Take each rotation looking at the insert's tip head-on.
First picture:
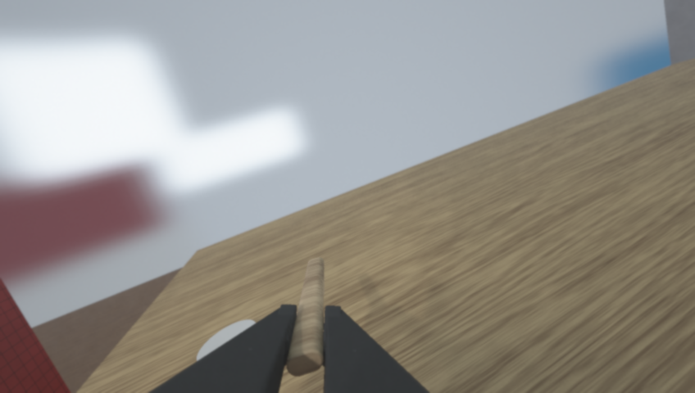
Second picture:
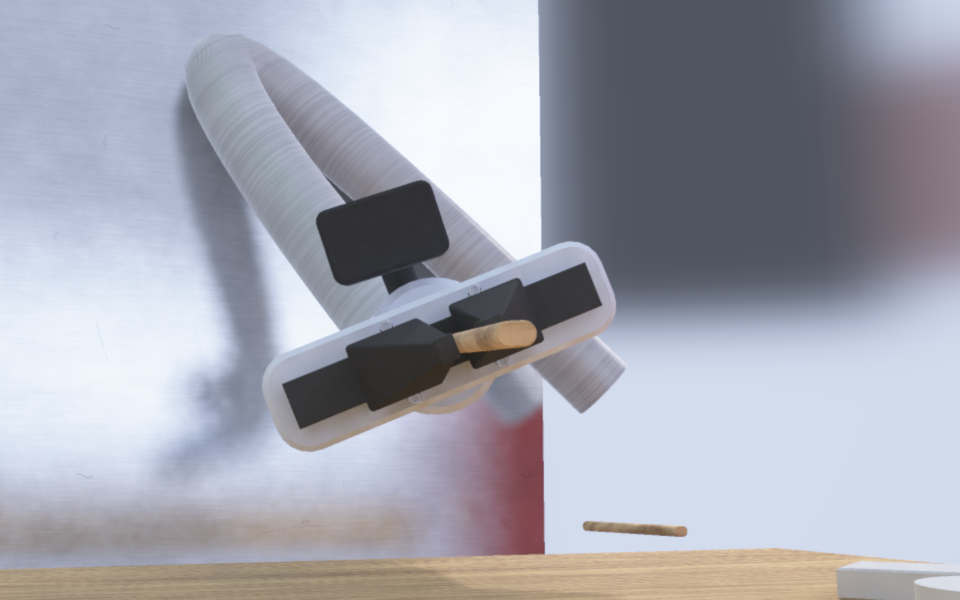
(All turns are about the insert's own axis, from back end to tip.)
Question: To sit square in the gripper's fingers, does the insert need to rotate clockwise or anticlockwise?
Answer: anticlockwise
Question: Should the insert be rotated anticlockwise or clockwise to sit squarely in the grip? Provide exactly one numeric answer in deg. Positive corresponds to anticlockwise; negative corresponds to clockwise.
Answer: 19
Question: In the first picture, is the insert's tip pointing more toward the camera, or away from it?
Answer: away
